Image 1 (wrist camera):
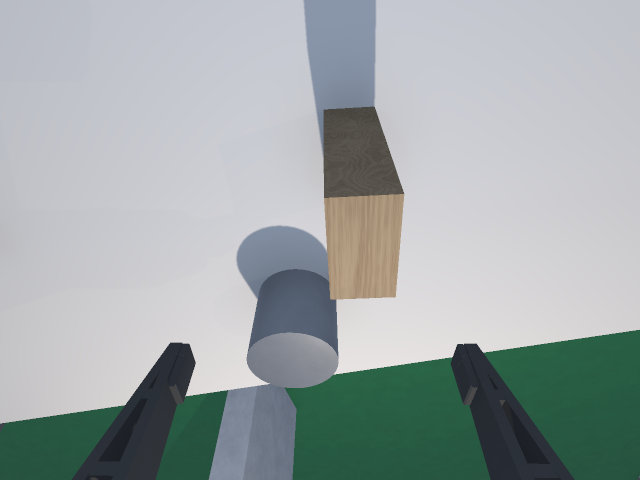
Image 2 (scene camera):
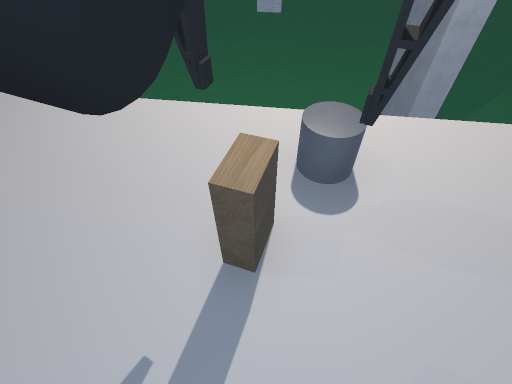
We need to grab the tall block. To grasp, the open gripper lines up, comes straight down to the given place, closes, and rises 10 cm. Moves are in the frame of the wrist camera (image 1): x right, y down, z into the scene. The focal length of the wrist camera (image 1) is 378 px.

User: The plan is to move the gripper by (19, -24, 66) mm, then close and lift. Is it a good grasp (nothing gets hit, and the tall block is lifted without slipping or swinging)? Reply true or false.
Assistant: false

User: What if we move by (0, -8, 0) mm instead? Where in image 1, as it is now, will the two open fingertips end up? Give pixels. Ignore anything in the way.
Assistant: (193, 327) and (453, 328)

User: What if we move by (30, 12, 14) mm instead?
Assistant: (286, 375) and (521, 376)
